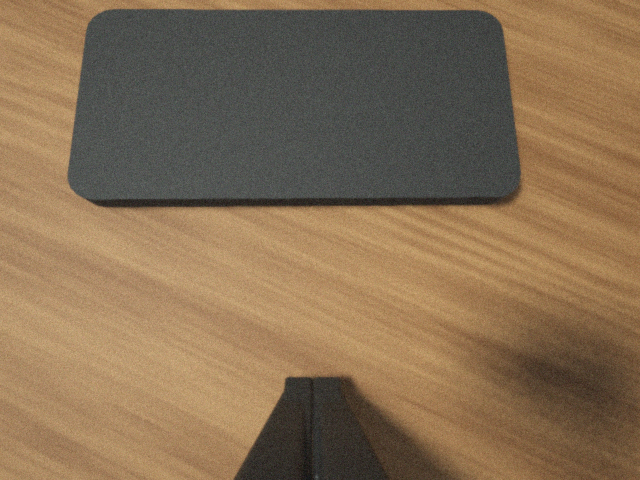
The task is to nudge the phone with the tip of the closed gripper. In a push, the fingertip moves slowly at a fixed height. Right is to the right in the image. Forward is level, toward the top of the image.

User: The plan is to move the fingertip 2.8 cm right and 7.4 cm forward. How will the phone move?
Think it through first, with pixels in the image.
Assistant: The push goes from (313, 389) to (400, 150).
In the image, it goes mostly up.
The center of mass is at (297, 105).
The push's line passes right of the center of mass.
Pushing up, right of the center of mass, turns it counterclockwise.
Answer: It slides, and turns counterclockwise by about 15° (seen from above).
